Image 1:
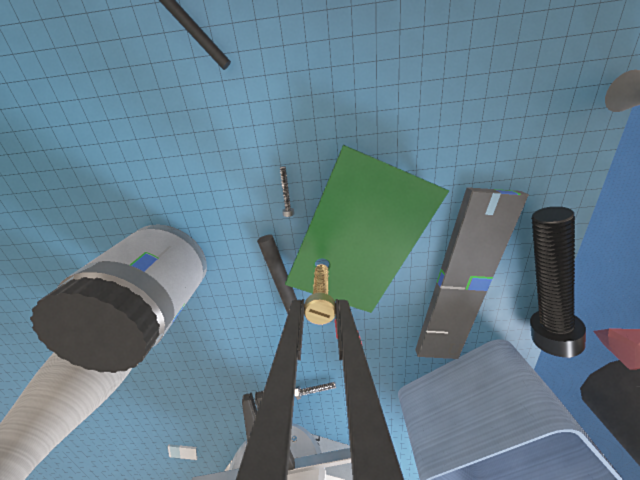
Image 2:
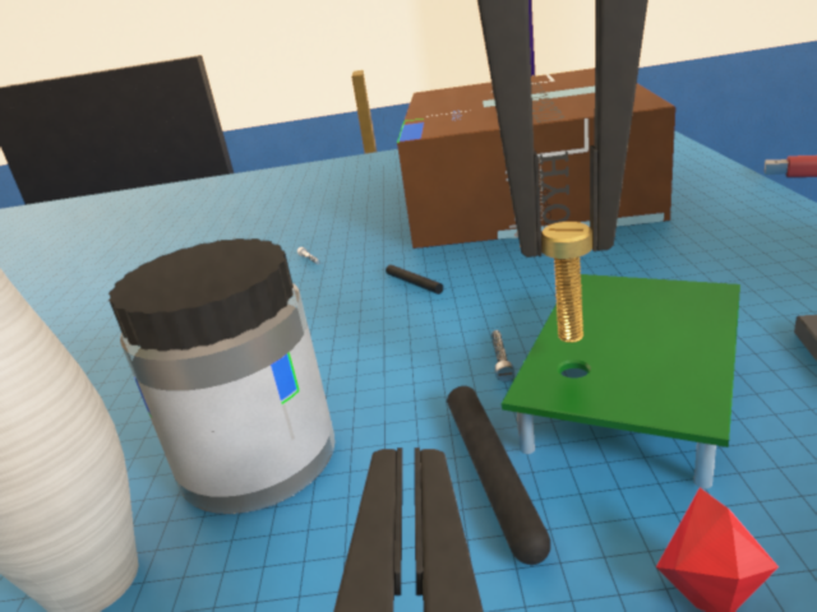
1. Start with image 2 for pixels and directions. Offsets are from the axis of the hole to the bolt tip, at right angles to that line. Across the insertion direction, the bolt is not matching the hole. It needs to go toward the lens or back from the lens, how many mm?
Toward the lens, 3.5 mm.
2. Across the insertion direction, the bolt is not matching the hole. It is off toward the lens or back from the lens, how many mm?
Back from the lens, 3.5 mm.
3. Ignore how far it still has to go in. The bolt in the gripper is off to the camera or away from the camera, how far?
Away from the camera, 3.5 mm.
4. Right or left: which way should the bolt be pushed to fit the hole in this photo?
It should be pushed to the right.
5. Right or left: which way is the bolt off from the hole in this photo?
It's off to the left.
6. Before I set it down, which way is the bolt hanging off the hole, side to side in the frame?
Left
